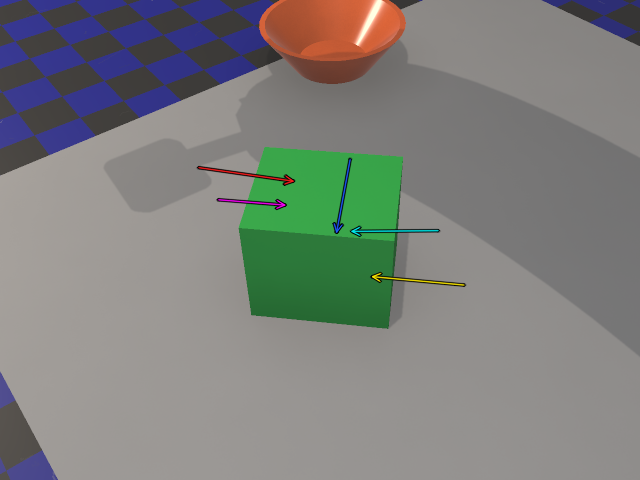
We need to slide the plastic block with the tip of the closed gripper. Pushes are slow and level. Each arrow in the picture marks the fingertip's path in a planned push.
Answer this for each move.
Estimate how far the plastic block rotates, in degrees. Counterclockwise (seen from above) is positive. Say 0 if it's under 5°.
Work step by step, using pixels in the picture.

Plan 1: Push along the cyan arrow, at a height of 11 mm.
Center of mass: (326, 237)
Path: (438, 230) to (351, 231)
Looking along the push, its line passes 20 mm right of the center of mass.
Pushing on the right turns it counterclockwise.
Answer: 26
